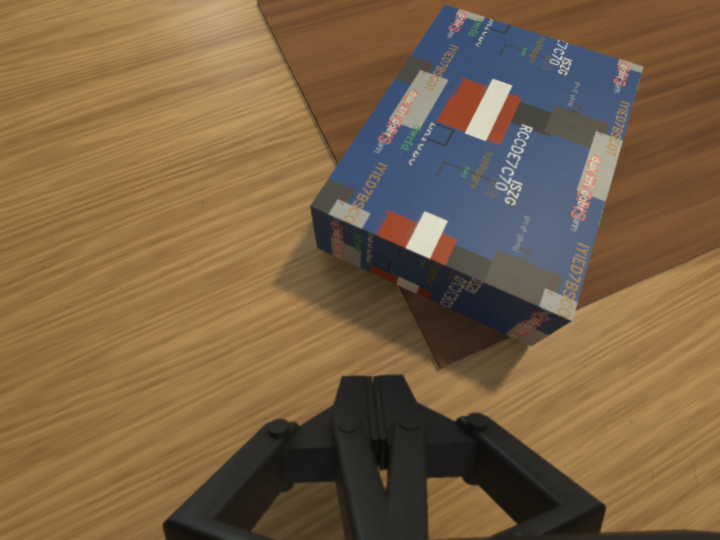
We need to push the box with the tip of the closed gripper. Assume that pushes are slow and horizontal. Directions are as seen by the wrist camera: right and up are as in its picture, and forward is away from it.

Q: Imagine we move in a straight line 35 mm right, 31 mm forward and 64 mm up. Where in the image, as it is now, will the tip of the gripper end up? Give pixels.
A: [467, 182]

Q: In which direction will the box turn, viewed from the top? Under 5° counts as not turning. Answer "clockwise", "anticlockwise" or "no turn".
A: no turn

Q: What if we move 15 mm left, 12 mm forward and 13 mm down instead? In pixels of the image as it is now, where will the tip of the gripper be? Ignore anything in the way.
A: [321, 420]

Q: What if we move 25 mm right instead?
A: [460, 389]

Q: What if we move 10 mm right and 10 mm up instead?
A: [407, 354]
